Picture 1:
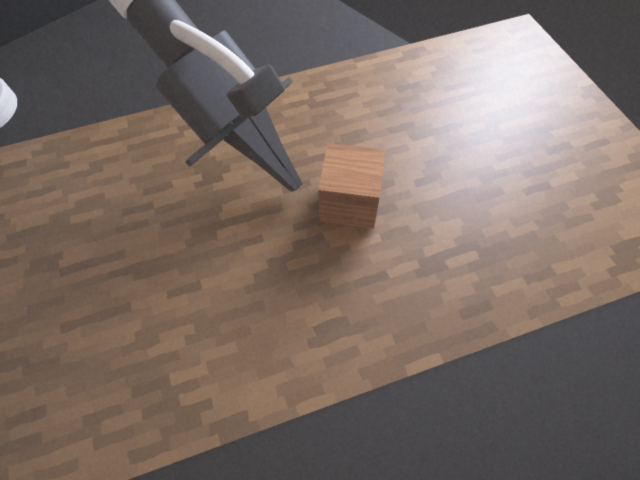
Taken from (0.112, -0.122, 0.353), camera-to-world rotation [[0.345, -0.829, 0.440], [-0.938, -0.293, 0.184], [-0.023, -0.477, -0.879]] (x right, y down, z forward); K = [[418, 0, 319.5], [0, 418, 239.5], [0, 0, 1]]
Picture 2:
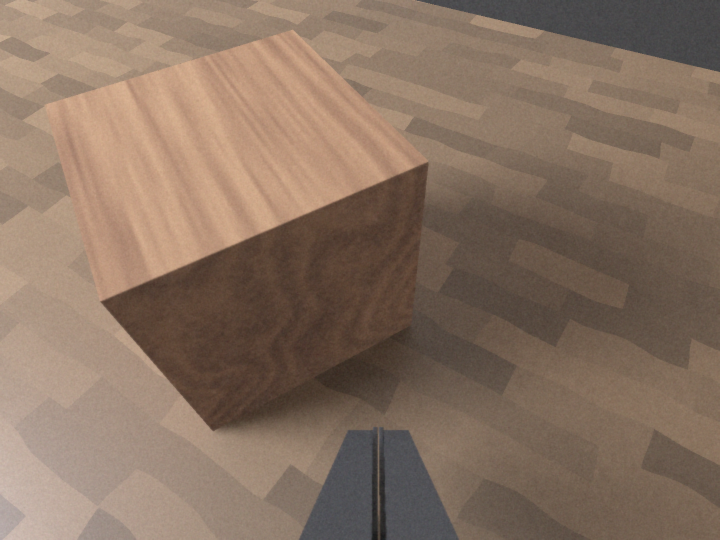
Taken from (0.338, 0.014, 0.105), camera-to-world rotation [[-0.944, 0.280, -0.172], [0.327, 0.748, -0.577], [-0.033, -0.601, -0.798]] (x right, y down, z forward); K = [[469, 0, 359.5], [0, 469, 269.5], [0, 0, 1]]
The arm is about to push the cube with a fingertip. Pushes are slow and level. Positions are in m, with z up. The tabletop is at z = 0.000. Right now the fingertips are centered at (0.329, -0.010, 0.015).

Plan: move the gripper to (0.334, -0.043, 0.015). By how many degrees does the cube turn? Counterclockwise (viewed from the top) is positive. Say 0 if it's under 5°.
0

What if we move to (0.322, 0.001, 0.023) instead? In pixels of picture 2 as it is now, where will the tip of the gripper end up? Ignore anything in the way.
(442, 484)
